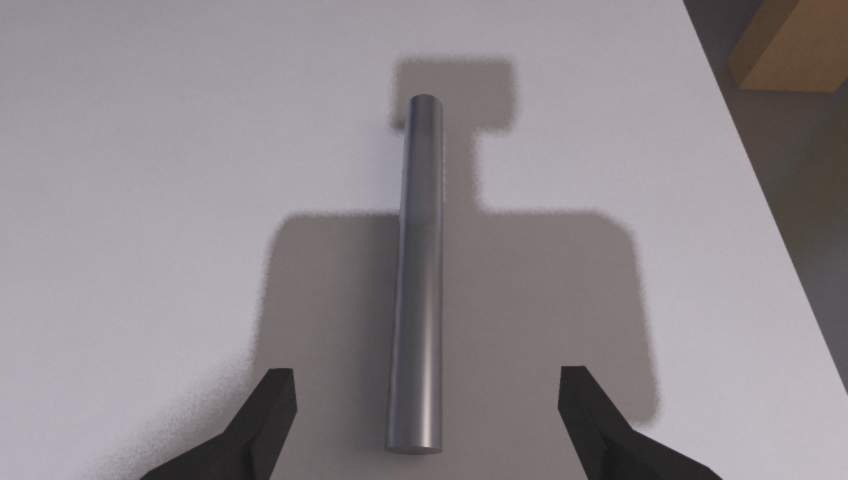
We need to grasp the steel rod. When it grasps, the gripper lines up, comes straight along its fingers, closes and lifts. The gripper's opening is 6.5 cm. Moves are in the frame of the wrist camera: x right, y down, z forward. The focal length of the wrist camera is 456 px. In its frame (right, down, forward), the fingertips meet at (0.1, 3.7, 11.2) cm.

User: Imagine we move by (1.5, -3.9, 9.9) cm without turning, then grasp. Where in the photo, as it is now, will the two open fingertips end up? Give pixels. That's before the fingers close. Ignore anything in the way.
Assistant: (386, 235) and (527, 234)

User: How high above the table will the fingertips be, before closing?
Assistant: 1.2 cm

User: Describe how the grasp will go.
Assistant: It's held firmly, and lifts cleanly.

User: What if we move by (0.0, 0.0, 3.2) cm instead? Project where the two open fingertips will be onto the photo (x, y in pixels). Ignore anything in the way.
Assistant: (323, 356) and (529, 355)

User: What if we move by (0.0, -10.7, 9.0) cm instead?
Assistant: (352, 83) and (498, 81)
